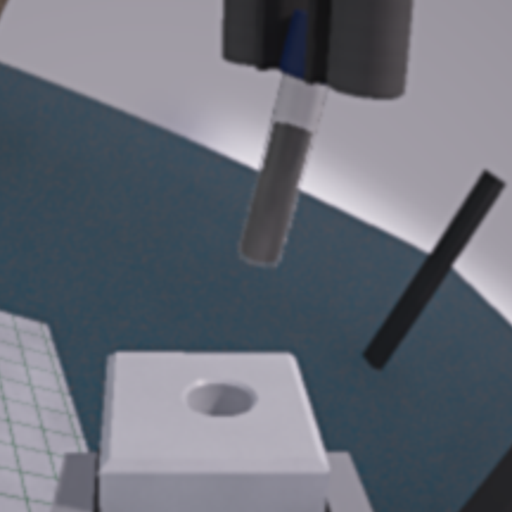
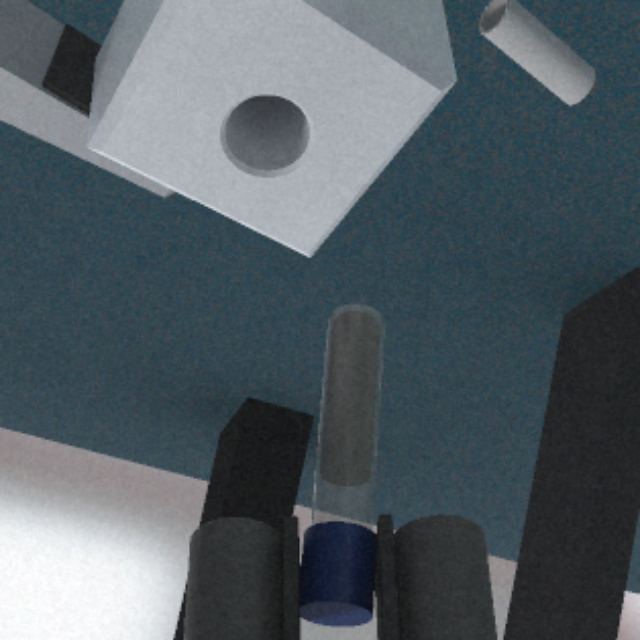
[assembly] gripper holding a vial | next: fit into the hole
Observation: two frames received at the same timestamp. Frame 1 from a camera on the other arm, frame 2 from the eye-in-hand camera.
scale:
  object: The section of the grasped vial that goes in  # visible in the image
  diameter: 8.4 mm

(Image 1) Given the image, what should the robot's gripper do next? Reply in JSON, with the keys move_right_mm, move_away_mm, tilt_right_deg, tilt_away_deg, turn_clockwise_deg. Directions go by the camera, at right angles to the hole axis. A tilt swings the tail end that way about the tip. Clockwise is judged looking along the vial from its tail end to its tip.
{"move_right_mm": -5.4, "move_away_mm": -20.6, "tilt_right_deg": -11, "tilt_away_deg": -1, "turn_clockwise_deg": 0}

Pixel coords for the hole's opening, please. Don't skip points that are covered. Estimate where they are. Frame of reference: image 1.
[219, 396]

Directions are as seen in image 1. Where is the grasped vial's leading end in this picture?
[257, 259]

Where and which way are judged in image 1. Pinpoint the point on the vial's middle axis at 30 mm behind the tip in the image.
[299, 105]

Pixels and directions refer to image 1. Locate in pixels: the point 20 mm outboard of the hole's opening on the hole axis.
[224, 291]

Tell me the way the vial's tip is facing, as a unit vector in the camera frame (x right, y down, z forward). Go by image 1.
[-0.20, 0.83, 0.52]

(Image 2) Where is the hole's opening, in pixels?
[267, 137]

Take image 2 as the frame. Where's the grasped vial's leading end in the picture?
[356, 319]

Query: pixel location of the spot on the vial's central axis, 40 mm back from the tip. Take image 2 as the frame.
[338, 571]

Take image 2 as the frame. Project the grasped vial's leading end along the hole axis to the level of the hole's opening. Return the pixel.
[348, 234]

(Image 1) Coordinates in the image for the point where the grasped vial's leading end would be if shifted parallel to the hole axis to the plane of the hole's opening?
[251, 345]
